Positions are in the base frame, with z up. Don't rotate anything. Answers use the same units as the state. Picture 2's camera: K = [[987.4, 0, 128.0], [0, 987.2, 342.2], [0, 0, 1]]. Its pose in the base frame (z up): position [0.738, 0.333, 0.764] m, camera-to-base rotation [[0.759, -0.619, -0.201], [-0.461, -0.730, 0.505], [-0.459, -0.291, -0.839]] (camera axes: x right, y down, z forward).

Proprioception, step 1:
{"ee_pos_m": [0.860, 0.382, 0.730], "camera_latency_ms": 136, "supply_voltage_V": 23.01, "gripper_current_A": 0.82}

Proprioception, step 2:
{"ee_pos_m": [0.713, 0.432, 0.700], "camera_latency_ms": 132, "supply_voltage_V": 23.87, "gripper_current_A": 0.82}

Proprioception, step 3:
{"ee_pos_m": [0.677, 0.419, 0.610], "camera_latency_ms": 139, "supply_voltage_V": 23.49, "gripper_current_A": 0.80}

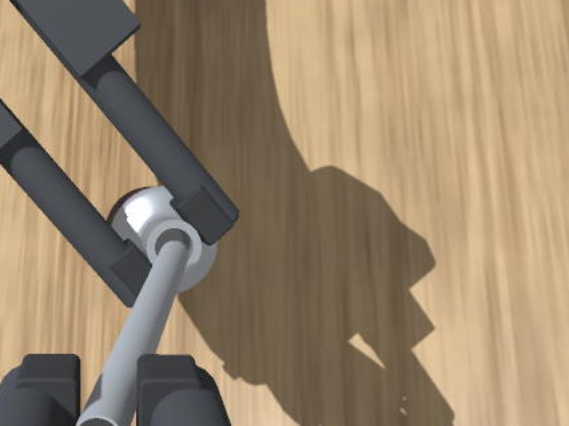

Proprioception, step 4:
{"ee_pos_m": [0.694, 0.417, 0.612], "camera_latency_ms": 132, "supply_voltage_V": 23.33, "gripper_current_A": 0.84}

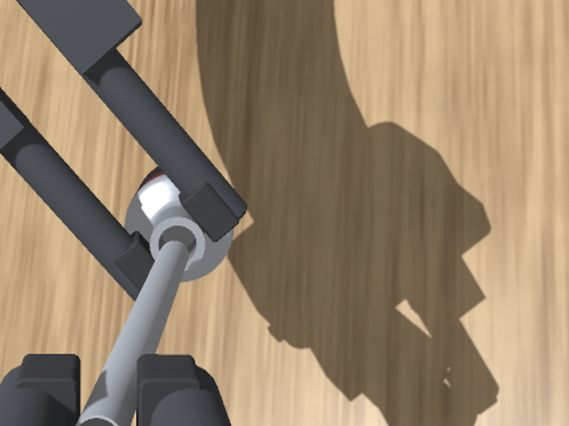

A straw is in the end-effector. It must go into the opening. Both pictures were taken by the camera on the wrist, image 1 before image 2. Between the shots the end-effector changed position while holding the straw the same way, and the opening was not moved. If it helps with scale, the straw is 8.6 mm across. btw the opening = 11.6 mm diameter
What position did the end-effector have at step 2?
[0.713, 0.432, 0.700]

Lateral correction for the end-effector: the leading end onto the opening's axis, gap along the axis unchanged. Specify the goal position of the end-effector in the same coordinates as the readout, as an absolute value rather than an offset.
[0.696, 0.418, 0.612]
